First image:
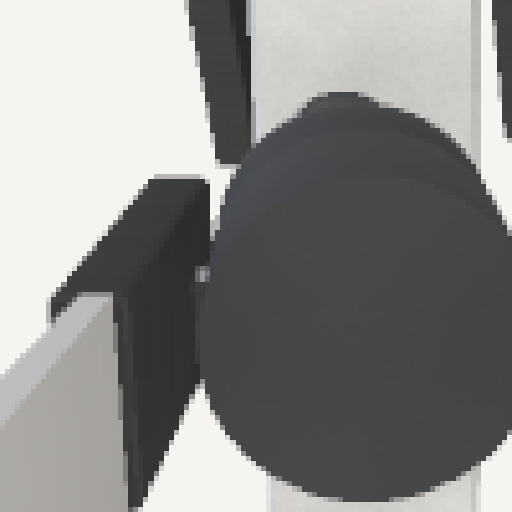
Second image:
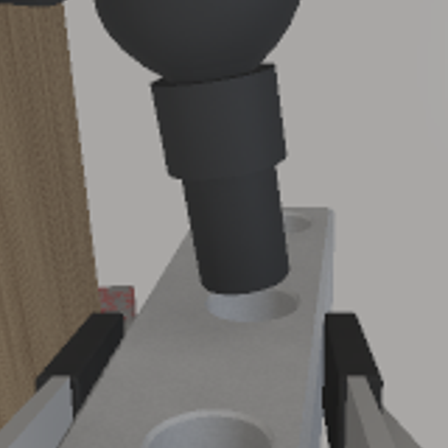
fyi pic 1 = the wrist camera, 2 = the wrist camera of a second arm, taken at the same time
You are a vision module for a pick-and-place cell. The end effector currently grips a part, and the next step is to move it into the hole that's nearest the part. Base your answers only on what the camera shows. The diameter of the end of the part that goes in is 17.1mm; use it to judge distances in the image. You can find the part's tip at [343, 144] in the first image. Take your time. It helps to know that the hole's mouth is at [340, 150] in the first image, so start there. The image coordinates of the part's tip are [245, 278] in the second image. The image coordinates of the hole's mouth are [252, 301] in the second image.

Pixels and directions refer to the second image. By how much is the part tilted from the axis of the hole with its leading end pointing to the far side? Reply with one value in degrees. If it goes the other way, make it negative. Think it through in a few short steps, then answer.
If it were straight, the part would be seen about 68° from end-on
It's seen about 70° from end-on
Its rear end leans 70 - 68 = 2° to the far side, so its leading end points to the near side
=> -2

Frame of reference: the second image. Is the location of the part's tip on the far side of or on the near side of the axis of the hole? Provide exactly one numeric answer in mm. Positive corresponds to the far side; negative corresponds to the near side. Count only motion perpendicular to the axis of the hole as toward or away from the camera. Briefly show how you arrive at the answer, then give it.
The second image: leading end at [245, 278], hole at [252, 301]
The first image: leading end at [343, 144], hole at [340, 150]
Let g be the gap along the axis, d the offset away from the second image's camera, and s the offset to the right in the second image
s ≈ -1.3 mm
In the second image it looks 4.5 mm out along the axis: 0.92 g + 0.4 d = 4.5
In the first image it looks -1.0 mm out along the axis: 0.25 g + 0.85 d + 0.47 s = -1.0
Solving: g = 5.8 mm, d = -2.2 mm
=> -2.2

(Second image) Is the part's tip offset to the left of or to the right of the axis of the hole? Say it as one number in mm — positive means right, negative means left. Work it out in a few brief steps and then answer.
Leading end at [245, 278], hole at [252, 301]
Gap along the axis ≈ 5.8 mm
Pushed straight in, it lands at [246, 306]
Its miss has a component of 6.4 px left
Scale that way ≈ 5.14 px/mm
Offset = 6.4 / 5.14 = 1.2 mm
=> -1.2

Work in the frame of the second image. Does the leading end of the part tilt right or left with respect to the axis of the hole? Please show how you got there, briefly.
Leading end at [245, 278]
30 mm back along its center line: [219, 116]
If it were straight, that would be at [239, 115]
The difference has a component of 20.4 px left
At about 5.79 px/mm, that's 20.4 / 5.79 = 3.5 mm
Its rear end leans asin(3.5 / 30) = 7° that way, so its leading end points right
=> right
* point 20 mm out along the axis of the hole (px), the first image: [328, 182]
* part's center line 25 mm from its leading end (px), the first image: [349, 187]
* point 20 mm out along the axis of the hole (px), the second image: [249, 201]
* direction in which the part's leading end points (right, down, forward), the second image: [0.14, 0.88, 0.45]
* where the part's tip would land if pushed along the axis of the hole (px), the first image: [346, 136]

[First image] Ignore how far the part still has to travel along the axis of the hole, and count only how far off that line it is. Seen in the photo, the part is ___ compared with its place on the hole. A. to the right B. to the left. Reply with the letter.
A

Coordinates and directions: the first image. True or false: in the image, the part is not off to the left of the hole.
True
